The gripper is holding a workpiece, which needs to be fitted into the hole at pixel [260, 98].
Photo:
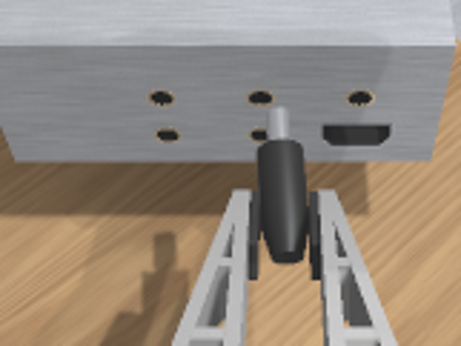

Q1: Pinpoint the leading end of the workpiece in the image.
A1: (277, 110)

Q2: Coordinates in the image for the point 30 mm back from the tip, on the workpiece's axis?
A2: (285, 227)

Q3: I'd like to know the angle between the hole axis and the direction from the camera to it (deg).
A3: 54.7°

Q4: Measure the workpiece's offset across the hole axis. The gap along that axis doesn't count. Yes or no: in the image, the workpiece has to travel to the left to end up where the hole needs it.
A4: Yes

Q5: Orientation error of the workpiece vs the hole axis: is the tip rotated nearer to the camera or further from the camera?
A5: Nearer

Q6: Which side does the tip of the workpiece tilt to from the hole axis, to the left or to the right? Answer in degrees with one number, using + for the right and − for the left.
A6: -3.8

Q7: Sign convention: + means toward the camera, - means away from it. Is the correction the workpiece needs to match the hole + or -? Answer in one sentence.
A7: The correction is -.

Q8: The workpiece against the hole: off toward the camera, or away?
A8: toward the camera

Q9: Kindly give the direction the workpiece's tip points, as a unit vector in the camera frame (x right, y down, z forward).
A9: [-0.07, -0.80, 0.59]
